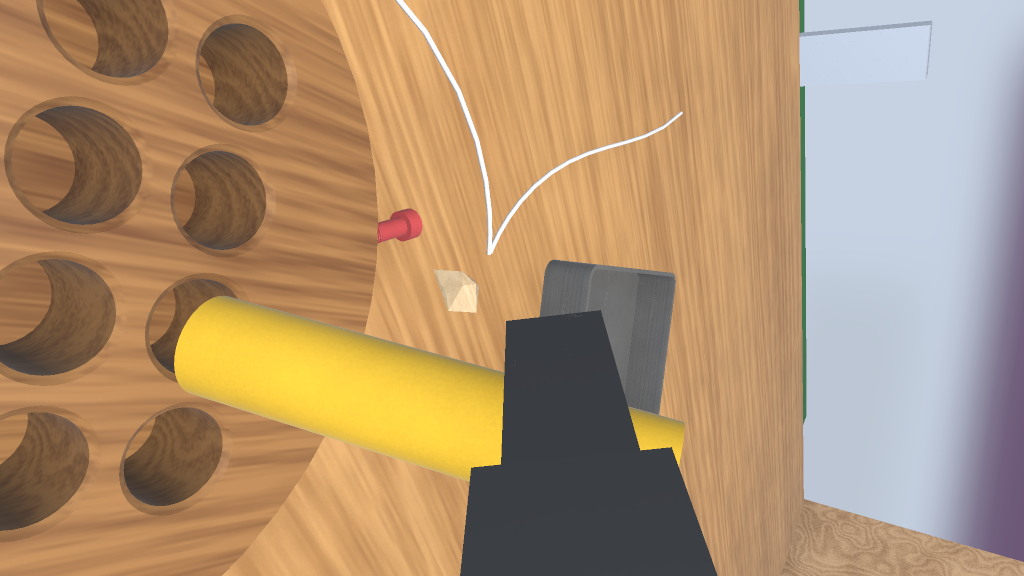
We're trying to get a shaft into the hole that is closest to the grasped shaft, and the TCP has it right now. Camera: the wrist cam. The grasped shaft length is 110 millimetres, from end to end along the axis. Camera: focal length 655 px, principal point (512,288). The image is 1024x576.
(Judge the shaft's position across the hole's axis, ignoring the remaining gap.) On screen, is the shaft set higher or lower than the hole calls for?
lower
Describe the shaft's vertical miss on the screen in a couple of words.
Too far down
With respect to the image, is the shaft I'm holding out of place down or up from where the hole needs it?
down
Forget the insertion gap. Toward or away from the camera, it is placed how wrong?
Too much toward the camera
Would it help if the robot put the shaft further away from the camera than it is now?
Yes
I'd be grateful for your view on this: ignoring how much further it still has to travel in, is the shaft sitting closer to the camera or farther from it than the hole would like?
closer
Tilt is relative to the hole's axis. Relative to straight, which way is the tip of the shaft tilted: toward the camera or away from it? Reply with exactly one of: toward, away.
toward
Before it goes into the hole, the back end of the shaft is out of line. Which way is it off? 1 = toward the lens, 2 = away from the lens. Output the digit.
2
